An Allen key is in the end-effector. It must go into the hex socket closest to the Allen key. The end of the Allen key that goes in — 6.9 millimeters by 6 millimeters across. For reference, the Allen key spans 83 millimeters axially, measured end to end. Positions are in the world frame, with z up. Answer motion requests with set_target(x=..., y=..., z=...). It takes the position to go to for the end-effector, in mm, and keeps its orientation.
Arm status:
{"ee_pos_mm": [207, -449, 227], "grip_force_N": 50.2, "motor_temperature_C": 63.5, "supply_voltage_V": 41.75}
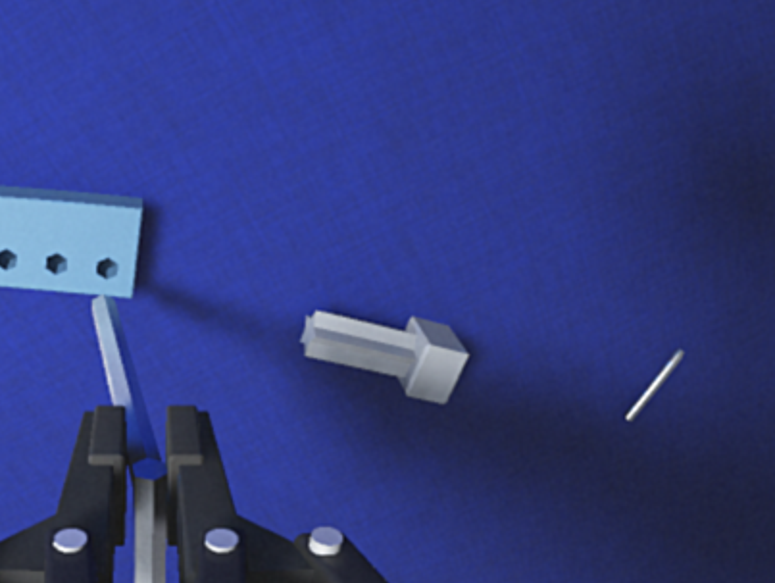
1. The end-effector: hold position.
set_target(x=207, y=-449, z=227)

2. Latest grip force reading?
50.2 N
